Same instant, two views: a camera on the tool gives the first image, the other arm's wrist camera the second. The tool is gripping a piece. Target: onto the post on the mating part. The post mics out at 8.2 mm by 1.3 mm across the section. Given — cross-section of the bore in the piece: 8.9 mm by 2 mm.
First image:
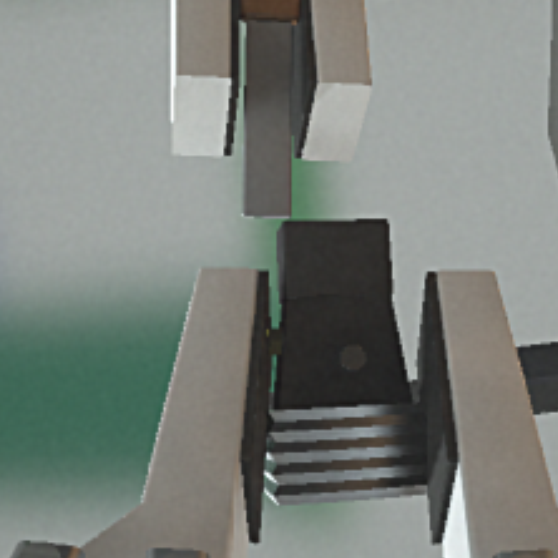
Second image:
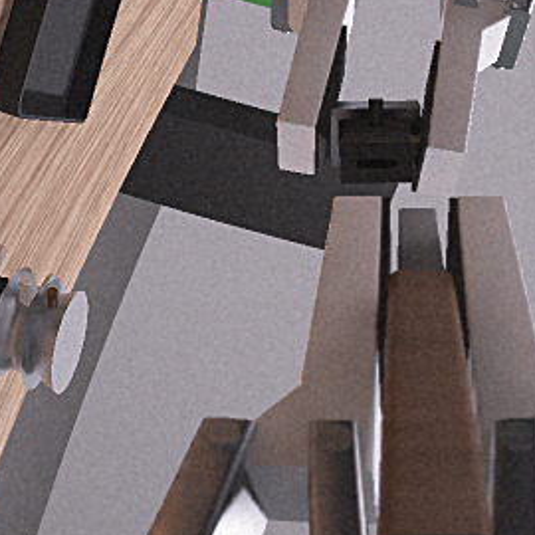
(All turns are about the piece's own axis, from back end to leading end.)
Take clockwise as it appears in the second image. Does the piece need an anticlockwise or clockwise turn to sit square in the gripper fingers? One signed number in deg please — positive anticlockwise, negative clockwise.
-10
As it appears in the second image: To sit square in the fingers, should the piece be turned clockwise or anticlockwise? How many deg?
clockwise, 10°
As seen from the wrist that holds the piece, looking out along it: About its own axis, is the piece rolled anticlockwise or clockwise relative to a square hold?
clockwise
